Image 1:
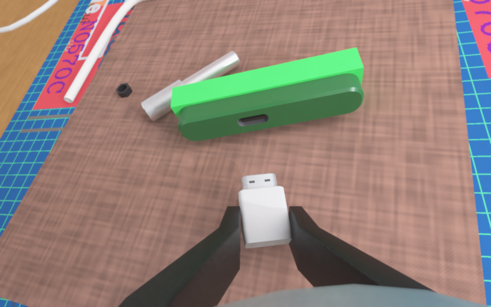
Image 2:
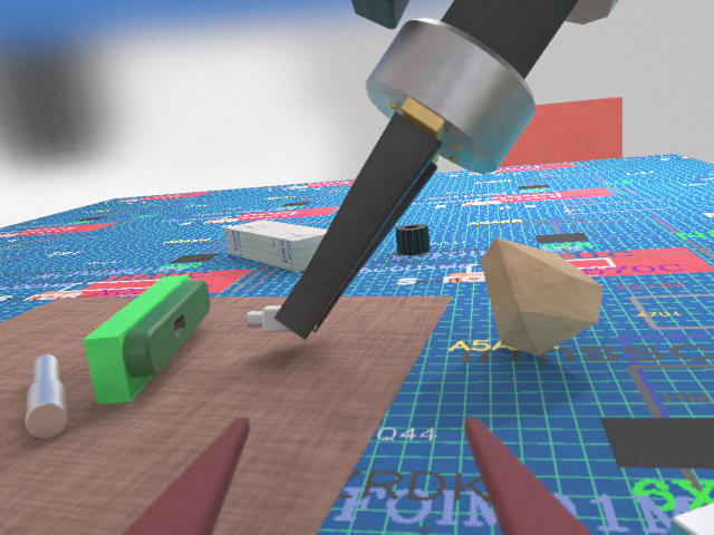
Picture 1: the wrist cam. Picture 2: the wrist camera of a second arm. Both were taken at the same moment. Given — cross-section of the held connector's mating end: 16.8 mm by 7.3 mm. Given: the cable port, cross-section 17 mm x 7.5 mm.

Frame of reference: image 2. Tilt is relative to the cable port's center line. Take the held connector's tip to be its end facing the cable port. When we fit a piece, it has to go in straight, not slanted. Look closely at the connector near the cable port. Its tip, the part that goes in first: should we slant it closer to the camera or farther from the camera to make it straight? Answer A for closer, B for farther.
B

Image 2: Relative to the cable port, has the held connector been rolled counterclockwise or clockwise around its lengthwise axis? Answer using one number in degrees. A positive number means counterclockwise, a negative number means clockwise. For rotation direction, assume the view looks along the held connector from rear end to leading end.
-14

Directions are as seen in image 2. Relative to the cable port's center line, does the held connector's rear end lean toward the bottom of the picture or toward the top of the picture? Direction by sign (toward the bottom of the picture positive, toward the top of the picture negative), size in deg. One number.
4

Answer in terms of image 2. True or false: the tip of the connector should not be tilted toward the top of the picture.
True

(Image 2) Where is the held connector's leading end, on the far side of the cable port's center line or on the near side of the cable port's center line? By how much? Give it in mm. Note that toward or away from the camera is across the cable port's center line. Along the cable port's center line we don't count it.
0.0 mm
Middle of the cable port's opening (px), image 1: [253, 120]
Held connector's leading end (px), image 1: [258, 177]
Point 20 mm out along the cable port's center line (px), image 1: [255, 151]
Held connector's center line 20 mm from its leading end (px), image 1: [264, 216]
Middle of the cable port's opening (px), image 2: [179, 325]
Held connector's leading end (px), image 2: [249, 319]
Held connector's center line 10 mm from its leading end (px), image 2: [270, 318]
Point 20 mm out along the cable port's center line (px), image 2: [219, 321]
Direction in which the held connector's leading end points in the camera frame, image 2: [-1.00, 0.02, -0.01]
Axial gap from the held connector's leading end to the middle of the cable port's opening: 34.9 mm
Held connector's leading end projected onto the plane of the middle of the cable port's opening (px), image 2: [179, 325]
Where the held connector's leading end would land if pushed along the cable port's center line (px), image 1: [253, 120]
